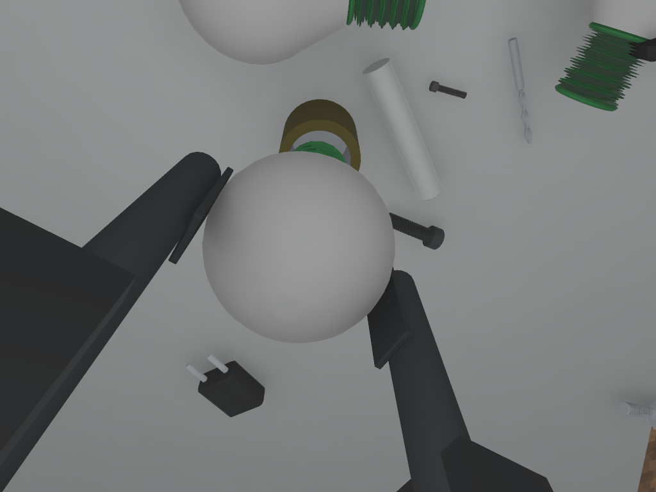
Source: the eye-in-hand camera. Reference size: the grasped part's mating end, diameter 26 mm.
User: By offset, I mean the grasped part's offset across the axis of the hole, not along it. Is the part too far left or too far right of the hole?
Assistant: left
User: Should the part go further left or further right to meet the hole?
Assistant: right
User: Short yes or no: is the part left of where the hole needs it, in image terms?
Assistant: Yes
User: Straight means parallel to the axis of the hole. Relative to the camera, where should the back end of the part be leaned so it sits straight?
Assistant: Away from the camera
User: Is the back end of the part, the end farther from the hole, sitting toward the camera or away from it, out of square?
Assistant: Toward the camera
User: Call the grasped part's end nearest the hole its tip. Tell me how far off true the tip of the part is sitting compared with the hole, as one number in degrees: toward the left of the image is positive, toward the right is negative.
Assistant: -4.2°
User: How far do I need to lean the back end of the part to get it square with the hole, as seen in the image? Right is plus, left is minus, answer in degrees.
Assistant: 4.2°
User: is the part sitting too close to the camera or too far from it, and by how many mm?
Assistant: too close to the camera, 1.7 mm
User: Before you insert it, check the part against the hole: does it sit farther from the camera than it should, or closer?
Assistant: Closer
